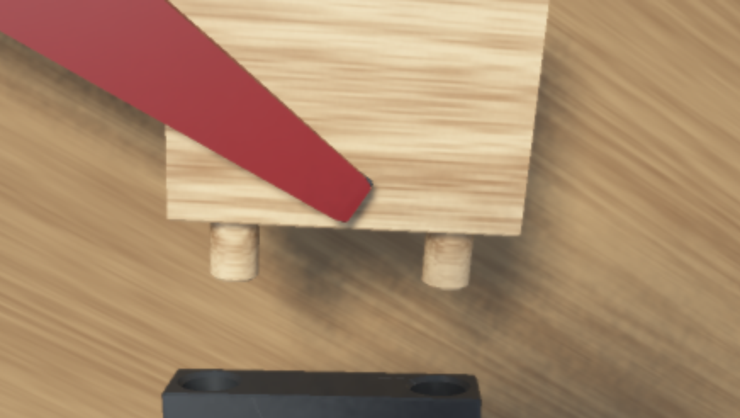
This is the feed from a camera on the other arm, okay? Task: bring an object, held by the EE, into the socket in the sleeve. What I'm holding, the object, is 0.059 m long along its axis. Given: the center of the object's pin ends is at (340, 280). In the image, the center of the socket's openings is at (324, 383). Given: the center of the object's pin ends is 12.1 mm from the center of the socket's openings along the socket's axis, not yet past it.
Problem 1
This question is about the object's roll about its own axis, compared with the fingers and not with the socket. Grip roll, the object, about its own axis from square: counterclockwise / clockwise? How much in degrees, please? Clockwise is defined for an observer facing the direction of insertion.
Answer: 5° counterclockwise
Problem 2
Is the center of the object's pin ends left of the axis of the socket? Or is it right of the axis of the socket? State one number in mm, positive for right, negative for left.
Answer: +2.7
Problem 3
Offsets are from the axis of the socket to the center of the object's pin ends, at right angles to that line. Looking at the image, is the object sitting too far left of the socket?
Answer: No
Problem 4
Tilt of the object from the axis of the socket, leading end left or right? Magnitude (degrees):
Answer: 3° left
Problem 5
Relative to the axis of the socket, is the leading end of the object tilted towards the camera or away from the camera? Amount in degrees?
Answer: 5° away
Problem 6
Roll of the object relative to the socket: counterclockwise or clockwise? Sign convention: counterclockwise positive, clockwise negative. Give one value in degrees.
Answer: +6
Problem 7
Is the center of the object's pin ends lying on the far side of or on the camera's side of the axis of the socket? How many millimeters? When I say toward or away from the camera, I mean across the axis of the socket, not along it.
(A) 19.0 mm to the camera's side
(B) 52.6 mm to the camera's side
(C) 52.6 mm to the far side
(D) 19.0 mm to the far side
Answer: D
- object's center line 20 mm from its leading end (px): (347, 161)
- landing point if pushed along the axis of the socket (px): (340, 348)
